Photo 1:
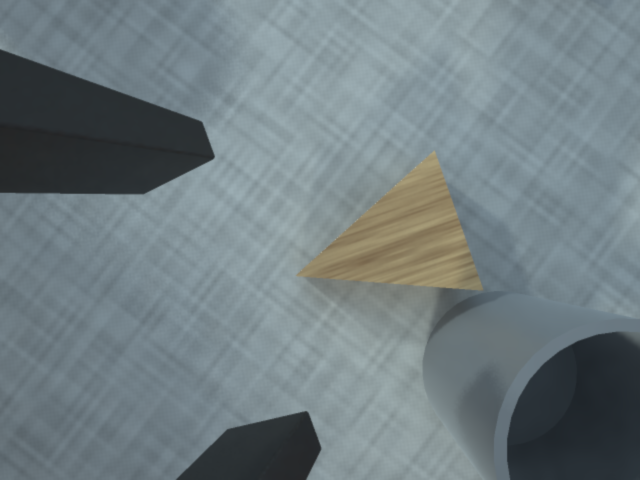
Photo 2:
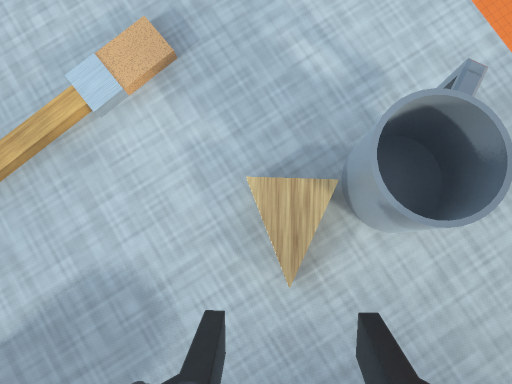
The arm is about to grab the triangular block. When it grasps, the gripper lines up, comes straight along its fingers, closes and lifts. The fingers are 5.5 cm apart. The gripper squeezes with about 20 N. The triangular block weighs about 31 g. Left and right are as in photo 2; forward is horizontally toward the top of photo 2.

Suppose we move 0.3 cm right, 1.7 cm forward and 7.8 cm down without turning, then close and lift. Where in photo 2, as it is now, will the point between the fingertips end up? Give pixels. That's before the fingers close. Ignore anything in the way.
(288, 278)

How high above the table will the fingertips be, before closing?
2.6 cm

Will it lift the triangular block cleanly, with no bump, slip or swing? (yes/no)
no

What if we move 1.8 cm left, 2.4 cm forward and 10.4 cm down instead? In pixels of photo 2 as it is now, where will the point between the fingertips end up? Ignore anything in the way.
(255, 265)

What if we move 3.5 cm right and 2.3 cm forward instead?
(373, 278)

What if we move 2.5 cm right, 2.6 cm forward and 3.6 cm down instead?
(334, 267)

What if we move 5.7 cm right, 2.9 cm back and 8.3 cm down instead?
(377, 354)

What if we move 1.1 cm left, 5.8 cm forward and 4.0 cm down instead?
(265, 206)

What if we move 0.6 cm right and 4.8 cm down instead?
(297, 314)

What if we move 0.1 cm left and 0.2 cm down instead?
(288, 333)

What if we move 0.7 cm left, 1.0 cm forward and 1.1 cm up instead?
(275, 313)
